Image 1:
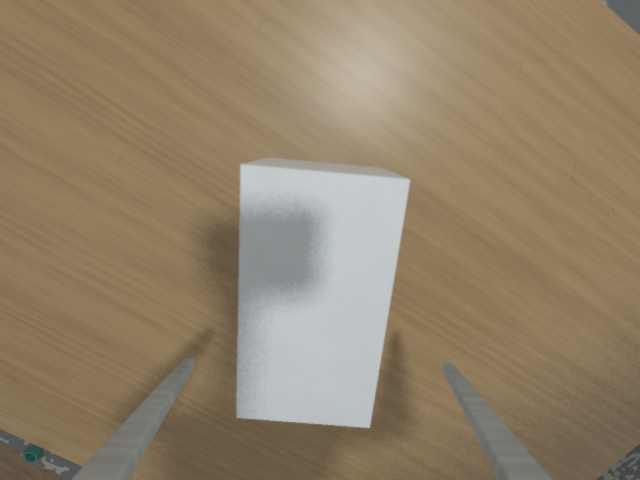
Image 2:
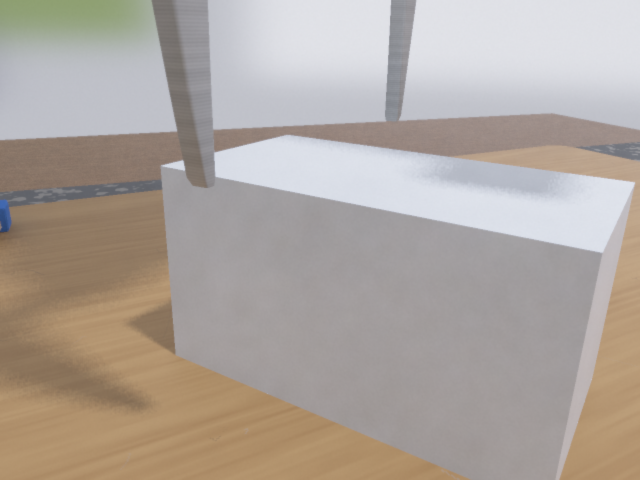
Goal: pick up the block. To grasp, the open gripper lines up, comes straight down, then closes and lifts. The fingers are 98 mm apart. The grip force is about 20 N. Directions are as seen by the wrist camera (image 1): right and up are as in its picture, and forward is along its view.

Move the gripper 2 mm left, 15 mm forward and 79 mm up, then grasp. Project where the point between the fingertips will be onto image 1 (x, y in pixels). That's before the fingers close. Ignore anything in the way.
(313, 172)

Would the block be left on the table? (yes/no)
no
